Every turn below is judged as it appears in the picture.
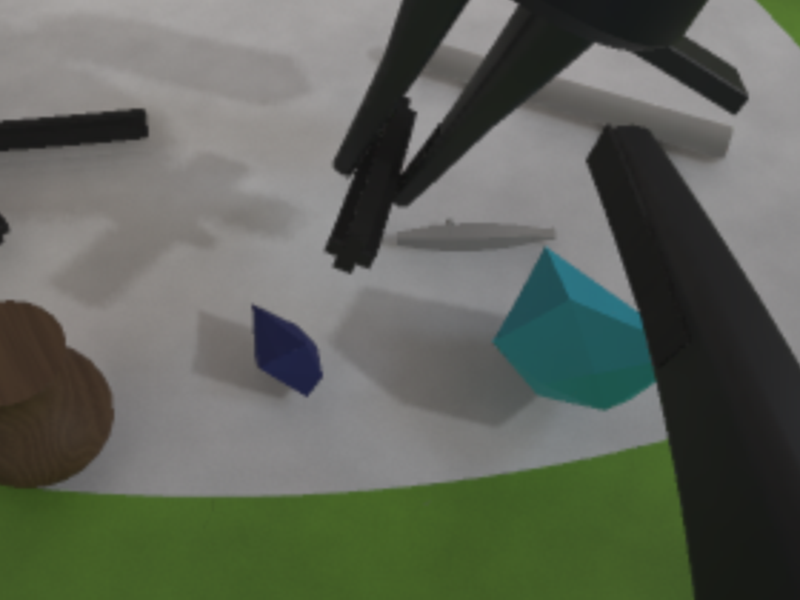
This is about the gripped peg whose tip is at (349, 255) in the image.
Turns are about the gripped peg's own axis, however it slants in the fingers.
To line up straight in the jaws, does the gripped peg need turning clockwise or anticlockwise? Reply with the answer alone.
Clockwise
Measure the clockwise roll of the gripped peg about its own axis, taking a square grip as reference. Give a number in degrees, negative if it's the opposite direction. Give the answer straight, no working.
-10
